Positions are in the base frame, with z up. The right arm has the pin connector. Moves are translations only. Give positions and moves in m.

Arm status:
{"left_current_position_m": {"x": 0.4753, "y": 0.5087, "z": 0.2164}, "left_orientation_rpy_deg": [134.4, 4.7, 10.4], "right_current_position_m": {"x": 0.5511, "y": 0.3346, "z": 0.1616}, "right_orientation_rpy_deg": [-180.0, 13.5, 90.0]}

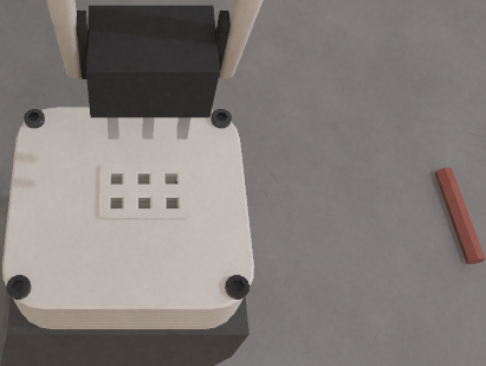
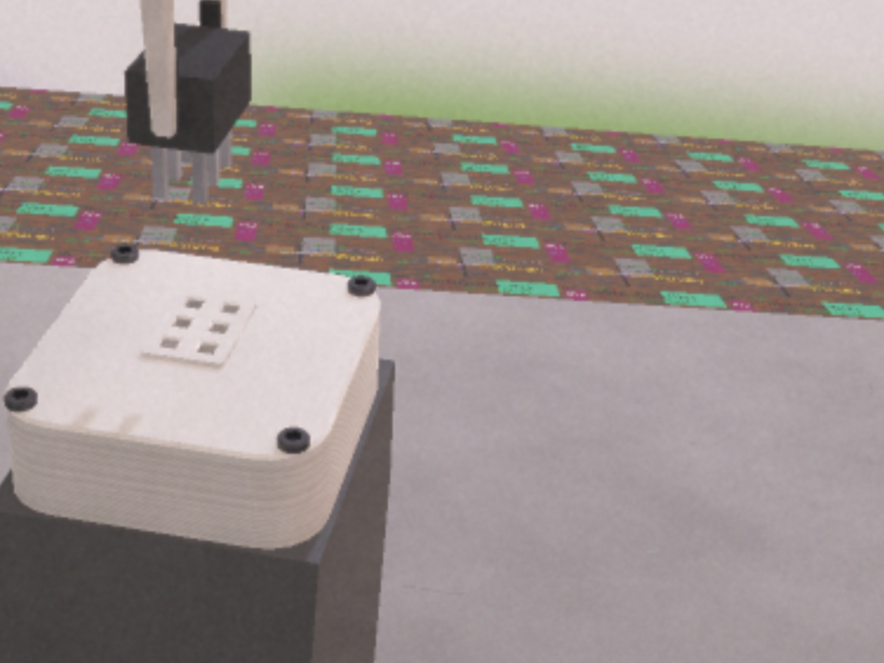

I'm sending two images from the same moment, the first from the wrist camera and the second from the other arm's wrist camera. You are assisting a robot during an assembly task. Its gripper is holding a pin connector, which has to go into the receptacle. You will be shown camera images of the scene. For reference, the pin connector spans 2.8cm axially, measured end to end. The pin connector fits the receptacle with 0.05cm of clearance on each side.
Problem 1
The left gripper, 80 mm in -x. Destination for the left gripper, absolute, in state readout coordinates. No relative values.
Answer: {"x": 0.3953, "y": 0.5087, "z": 0.2164}
